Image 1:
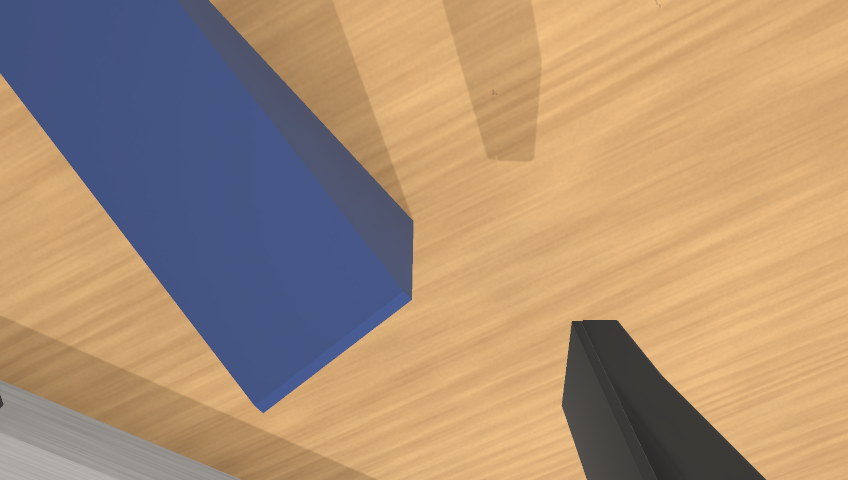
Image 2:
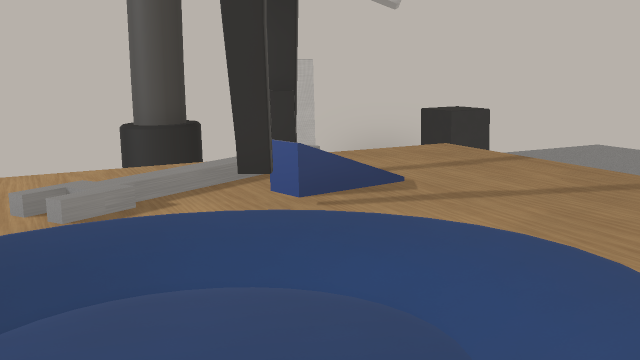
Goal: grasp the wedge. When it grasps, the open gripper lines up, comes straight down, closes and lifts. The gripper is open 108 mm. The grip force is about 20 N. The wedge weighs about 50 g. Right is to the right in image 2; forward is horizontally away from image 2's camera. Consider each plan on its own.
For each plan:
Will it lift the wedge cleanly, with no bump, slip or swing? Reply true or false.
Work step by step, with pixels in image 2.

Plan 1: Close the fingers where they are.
Open fingertips: (256, 171) and (282, 149)
Their height above the table: 21 mm
Way in: clear.
The fingers overlap it by 13 mm from their tips.
They meet a corner or a slope.
That's too steep for friction to hold.
Answer: false

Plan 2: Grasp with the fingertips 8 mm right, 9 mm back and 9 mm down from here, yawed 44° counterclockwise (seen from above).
Open fingertips: (237, 166) and (337, 183)
Their height above the table: 12 mm
Way in: clear.
The fingers overlap it by 22 mm from their tips.
Width at the pads: 34 mm
Once gripped, the pads press on it head-on.
Weight: about 50 g
Center of mass: (324, 170), 29 mm horizontally from the middle of where it's gripped
The pads can hold that.
Answer: true

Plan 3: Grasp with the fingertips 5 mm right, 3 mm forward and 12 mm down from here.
Open fingertips: (266, 190) and (290, 164)
Their height above the table: 9 mm
Way in: clear.
The fingers overlap it by 25 mm from their tips.
They meet a corner or a slope.
That's too steep for friction to hold.
Answer: false

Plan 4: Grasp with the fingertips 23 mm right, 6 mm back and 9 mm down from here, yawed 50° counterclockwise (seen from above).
Open fingertips: (252, 167) and (369, 181)
Their height above the table: 12 mm
Way in: clear.
The fingers overlap it by 22 mm from their tips.
Width at the pads: 35 mm
Once gripped, the pads press on it about 5° from head-on.
Weight: about 50 g
Center of mass: (324, 170), 17 mm horizontally from the middle of where it's gripped
The pads can hold that.
Answer: true

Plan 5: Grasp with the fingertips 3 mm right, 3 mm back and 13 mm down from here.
Open fingertips: (262, 193) and (287, 166)
Their height above the table: 8 mm
Way in: clear.
The fingers overlap it by 25 mm from their tips.
They meet a corner or a slope.
That's too steep for friction to hold.
Answer: false
